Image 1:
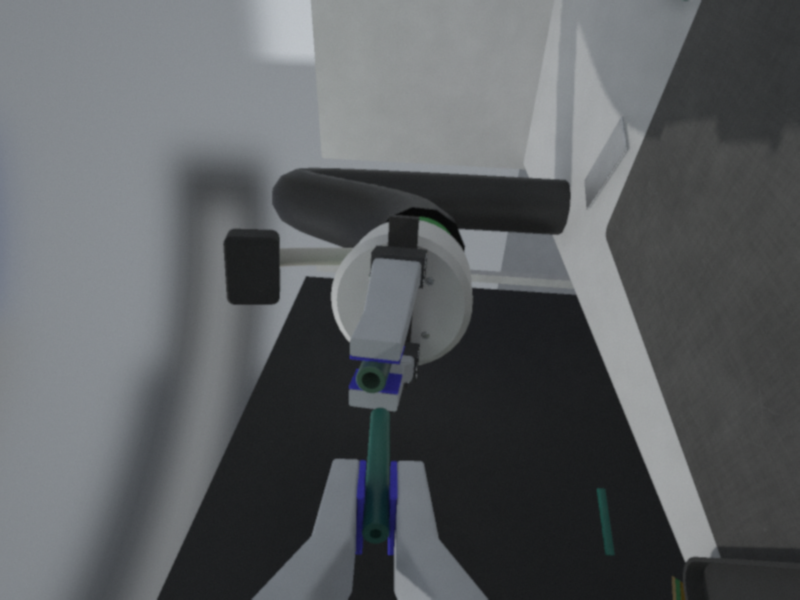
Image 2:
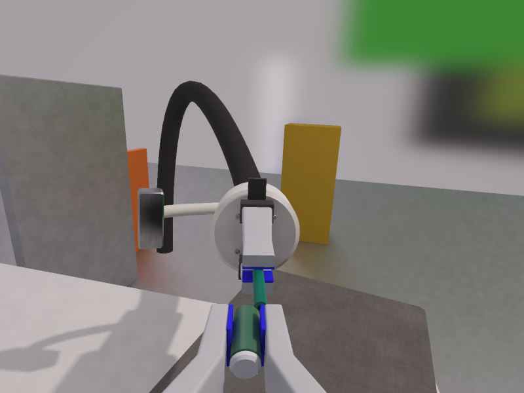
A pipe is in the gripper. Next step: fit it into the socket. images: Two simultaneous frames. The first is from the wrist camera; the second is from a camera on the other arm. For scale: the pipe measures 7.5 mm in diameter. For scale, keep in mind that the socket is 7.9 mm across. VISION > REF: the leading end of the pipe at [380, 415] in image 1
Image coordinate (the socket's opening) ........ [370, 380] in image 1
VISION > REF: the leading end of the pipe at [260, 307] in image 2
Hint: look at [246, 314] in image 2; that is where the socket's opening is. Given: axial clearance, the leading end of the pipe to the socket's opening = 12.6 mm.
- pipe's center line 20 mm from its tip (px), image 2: [259, 289]
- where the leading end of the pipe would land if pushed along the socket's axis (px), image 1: [385, 398]
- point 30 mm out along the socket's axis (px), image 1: [354, 424]

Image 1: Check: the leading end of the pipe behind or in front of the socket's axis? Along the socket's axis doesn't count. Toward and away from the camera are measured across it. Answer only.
behind

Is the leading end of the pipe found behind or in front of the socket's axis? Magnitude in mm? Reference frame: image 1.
5.7 mm behind
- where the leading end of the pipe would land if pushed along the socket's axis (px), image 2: [261, 325]
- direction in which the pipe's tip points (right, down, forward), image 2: [0.04, 0.20, -0.98]
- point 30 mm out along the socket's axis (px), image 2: [247, 278]

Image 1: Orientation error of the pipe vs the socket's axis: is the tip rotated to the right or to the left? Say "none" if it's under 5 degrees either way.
left

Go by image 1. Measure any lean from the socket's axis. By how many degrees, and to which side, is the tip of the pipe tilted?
8° to the left
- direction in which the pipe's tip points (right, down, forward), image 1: [-0.02, -0.35, 0.94]
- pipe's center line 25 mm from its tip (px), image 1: [378, 458]
